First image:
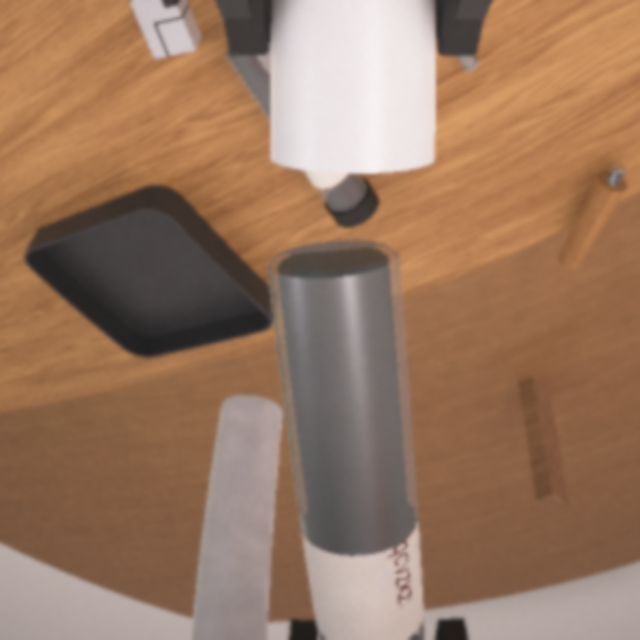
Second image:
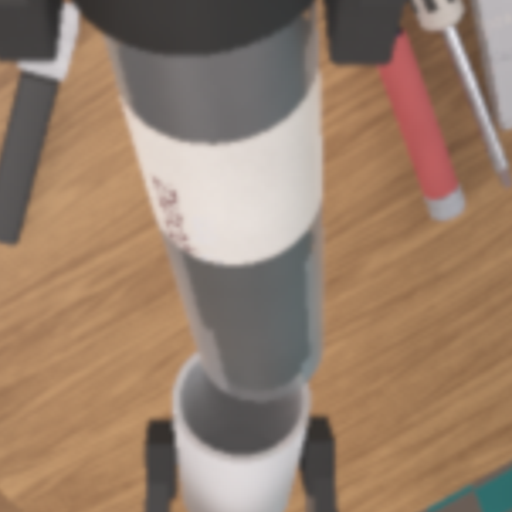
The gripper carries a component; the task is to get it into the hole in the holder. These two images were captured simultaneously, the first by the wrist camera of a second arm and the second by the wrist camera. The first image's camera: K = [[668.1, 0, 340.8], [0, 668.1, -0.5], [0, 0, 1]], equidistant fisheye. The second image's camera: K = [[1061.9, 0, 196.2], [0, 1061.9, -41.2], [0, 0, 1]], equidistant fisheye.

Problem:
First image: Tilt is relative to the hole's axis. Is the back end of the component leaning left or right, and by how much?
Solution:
Right, 5°

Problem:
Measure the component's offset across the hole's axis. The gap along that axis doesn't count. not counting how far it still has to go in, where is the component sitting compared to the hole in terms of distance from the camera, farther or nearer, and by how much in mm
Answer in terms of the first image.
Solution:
farther, 4 mm

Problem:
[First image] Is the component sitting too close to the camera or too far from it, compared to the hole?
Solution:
Too far

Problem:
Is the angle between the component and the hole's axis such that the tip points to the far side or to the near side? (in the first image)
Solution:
Far side

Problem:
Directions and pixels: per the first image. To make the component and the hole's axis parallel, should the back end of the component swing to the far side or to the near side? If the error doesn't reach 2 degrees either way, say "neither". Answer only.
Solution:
Far side

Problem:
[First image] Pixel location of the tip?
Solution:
[332, 254]

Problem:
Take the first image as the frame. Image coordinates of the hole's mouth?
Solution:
[352, 157]

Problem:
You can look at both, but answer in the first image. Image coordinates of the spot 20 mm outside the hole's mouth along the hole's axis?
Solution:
[351, 257]

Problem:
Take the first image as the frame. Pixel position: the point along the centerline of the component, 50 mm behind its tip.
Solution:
[353, 462]

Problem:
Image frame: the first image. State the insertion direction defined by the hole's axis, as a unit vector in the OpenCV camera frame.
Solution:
[0.01, -1.00, 0.07]

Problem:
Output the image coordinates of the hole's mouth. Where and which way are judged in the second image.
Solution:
[241, 398]

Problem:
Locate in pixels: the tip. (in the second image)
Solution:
[261, 343]

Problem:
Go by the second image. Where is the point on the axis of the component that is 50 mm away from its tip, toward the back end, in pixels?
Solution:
[244, 238]

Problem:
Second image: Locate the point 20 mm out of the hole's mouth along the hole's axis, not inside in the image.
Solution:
[243, 364]

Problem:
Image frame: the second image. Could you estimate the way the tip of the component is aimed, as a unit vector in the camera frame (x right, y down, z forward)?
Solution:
[0.11, 0.66, 0.74]

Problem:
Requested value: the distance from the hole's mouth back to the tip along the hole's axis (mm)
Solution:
21 mm

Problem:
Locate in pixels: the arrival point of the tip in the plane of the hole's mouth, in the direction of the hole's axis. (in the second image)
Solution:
[257, 380]

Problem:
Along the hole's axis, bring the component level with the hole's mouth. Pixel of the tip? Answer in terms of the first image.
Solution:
[333, 154]

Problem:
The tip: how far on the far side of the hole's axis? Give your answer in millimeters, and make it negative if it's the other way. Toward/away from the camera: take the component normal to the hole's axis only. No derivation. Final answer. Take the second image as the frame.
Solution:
+5

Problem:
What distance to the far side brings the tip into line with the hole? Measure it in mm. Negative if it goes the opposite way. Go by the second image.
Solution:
-5
